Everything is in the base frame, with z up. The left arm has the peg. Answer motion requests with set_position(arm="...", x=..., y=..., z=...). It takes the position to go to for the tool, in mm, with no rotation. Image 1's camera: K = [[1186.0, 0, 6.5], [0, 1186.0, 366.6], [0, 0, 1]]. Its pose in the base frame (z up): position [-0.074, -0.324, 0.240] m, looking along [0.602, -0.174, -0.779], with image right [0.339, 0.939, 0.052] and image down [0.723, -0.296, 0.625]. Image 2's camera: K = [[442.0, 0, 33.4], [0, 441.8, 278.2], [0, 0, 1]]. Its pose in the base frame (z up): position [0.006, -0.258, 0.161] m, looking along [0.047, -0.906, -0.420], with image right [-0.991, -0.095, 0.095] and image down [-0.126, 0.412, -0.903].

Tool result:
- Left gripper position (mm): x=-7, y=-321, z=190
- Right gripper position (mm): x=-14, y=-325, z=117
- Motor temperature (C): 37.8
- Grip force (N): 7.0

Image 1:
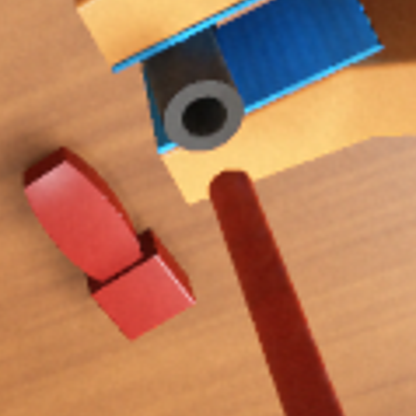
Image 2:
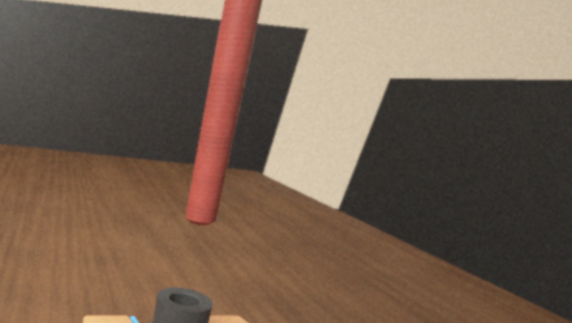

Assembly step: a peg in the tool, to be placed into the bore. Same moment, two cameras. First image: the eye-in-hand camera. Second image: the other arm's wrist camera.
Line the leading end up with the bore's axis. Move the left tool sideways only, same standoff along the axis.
set_position(arm="left", x=-7, y=-321, z=190)
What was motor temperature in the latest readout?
37.8 C
